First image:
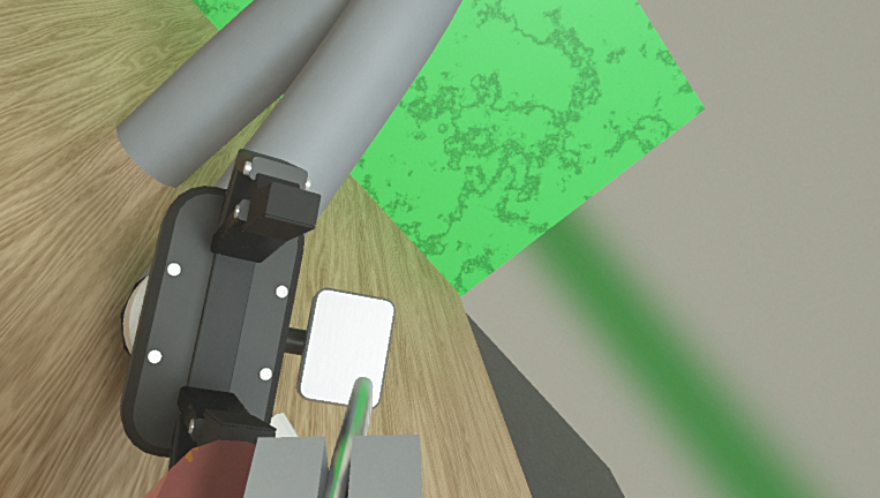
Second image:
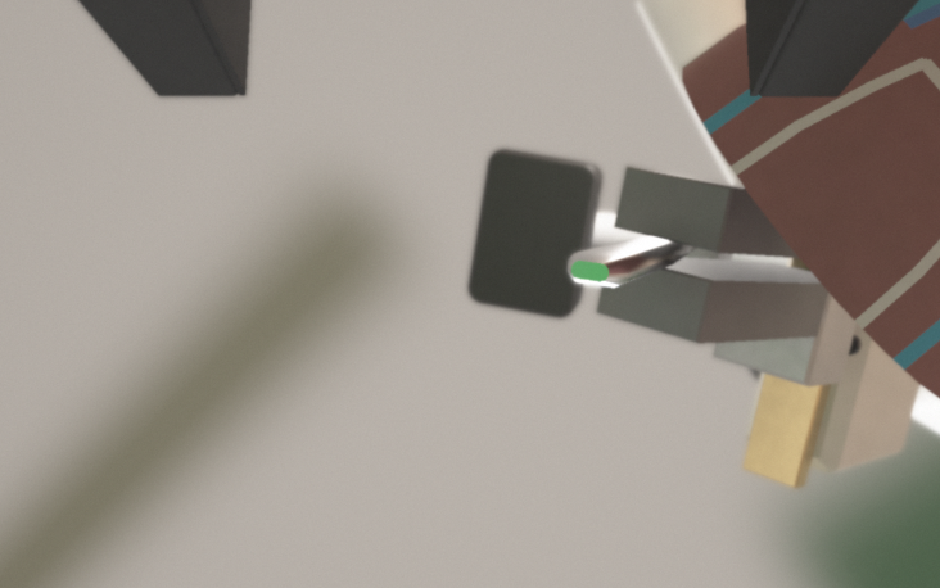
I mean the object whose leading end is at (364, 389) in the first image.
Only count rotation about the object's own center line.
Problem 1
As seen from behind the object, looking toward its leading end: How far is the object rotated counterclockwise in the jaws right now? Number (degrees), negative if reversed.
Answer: -5

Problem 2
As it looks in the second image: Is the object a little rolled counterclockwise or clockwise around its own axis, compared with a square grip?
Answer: Counterclockwise

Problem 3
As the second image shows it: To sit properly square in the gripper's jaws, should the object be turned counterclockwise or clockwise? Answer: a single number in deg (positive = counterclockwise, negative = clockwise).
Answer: -5

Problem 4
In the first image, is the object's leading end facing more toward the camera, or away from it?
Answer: Away

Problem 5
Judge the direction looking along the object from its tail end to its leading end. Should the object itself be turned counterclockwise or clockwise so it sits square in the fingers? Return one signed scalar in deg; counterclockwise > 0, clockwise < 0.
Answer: 5
